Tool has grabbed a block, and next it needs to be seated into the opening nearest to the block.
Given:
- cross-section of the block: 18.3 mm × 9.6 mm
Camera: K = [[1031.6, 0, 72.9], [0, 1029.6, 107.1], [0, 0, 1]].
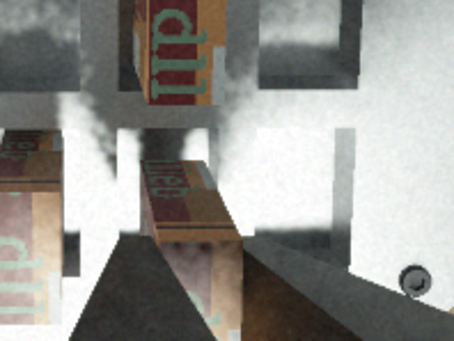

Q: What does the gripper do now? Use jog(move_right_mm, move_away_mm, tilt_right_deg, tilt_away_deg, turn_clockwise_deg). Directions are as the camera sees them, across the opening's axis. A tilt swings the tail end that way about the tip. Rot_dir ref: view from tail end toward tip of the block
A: jog(0.1, -1.4, 0, 0, 0)
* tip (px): [171, 218]
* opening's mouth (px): [167, 203]
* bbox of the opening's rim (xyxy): [118, 128, 218, 277]
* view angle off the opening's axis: 18°
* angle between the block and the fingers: 1°
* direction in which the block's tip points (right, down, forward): [0.00, -0.20, 0.98]
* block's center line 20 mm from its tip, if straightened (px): [184, 264]
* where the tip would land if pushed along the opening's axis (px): [169, 212]
